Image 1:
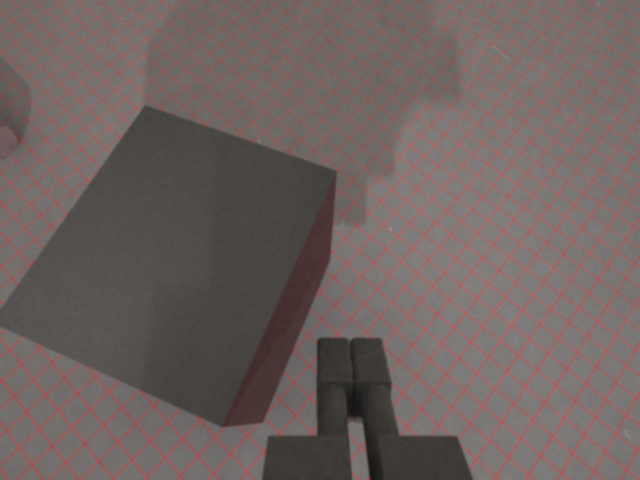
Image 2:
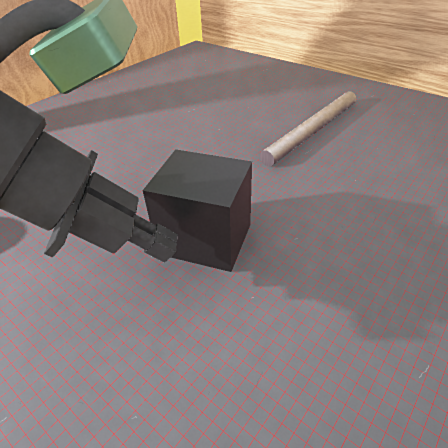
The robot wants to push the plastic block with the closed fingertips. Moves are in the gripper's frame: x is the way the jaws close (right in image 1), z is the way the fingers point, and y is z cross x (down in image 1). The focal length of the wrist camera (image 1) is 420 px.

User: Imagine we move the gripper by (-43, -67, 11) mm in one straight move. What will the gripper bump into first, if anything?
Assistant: The plastic block
